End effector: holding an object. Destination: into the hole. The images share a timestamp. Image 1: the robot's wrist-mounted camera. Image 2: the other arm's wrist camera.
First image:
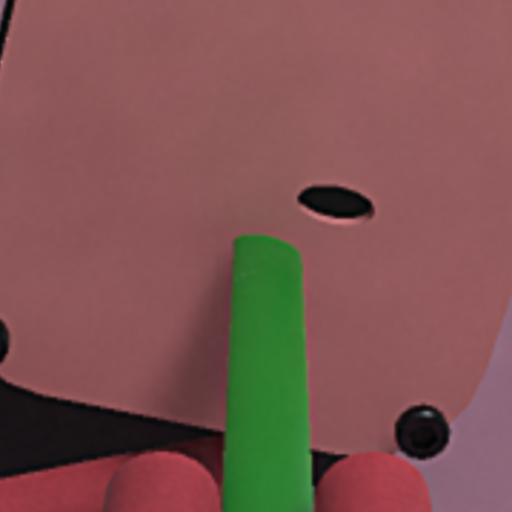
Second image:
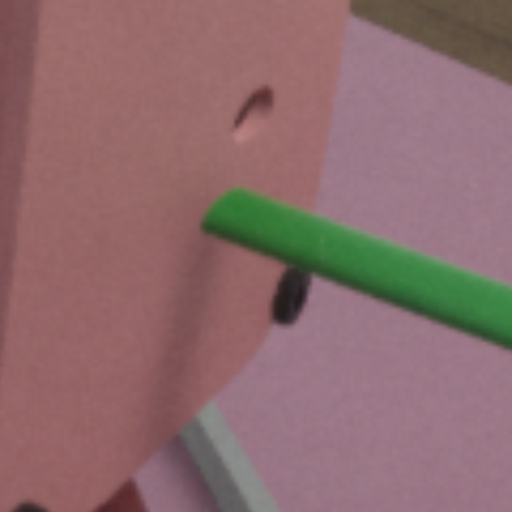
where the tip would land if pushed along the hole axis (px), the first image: (266,246)
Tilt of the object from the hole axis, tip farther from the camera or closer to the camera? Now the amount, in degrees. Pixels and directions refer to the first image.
farther, 2°
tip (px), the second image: (224,210)
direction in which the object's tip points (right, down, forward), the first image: [0.00, -0.27, 0.96]
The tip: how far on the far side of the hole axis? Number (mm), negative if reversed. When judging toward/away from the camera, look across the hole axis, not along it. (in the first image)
2.9
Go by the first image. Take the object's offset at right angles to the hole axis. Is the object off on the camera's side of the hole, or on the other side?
the other side
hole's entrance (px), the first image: (336,205)
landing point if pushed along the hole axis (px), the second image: (213,206)
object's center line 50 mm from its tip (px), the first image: (267,474)
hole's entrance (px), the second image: (254,114)
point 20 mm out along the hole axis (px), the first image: (359,280)
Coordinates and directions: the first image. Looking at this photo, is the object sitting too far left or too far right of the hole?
It's sitting too far left.
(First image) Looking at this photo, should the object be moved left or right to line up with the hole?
It should be moved right.
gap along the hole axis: 1.1 mm
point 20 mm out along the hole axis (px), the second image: (462,175)
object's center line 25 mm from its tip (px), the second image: (483,307)
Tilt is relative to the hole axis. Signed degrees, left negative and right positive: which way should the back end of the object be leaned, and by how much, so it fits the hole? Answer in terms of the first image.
+5°
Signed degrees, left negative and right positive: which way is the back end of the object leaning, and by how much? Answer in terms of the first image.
-5°
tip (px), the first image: (267,250)
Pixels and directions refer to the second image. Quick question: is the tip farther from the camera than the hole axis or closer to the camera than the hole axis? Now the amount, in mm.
closer, 3.2 mm
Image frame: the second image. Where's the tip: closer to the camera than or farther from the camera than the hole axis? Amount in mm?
closer, 3.2 mm
